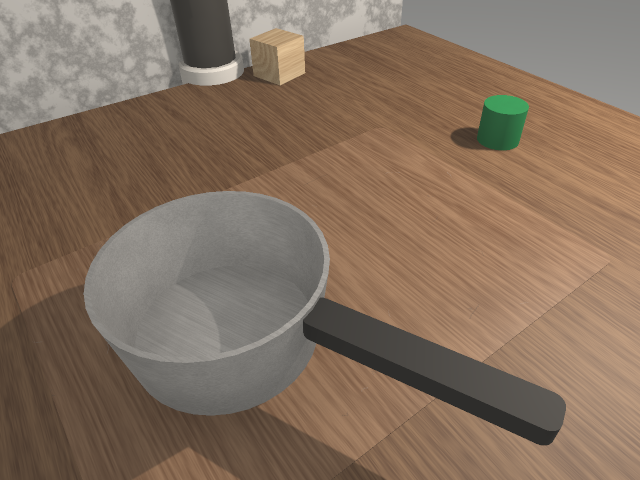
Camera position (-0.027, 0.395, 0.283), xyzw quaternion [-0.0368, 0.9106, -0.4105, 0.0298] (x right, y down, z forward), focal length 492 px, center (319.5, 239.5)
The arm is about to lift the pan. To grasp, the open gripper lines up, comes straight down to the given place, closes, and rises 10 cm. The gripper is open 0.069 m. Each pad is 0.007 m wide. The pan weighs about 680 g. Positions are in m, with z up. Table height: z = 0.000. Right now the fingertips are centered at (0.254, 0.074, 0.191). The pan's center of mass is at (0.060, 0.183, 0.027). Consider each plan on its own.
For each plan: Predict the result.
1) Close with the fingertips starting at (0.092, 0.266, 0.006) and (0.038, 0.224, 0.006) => It swings in the fingers, since they grip too far from its center of mass.
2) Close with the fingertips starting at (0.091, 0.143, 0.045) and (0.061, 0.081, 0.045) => It swings in the fingers, since they grip too far from its center of mass.
